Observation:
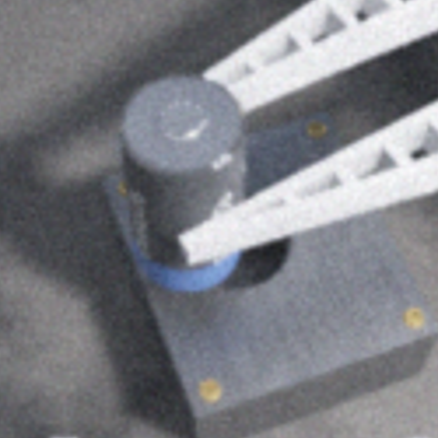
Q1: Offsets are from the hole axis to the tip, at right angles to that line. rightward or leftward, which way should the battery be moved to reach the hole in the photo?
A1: rightward
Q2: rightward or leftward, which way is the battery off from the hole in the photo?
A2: leftward
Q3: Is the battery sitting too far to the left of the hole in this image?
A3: Yes
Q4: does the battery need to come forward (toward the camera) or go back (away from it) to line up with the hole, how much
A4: back, 9.5 mm
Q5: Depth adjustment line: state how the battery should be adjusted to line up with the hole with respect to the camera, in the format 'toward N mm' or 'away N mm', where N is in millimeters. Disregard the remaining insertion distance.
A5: away 9.5 mm
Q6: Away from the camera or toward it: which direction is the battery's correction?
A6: Away from the camera.
